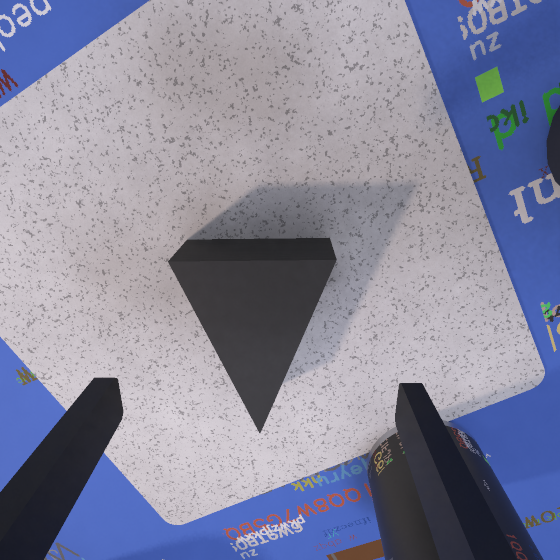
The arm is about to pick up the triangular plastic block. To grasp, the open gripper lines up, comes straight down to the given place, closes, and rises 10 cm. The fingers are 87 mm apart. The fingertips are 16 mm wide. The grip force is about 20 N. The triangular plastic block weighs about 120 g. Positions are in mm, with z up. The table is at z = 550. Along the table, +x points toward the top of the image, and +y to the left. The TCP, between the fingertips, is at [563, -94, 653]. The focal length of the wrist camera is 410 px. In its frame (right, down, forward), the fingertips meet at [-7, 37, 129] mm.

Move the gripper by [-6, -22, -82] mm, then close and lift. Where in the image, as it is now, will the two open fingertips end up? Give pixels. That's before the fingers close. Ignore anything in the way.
[229, 303] and [401, 306]

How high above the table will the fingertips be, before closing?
20 mm

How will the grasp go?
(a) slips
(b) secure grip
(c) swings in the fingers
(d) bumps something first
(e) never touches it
d

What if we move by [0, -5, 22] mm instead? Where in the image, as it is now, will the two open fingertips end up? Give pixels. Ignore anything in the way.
[107, 448] and [436, 455]

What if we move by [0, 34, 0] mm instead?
[14, 393] and [286, 398]
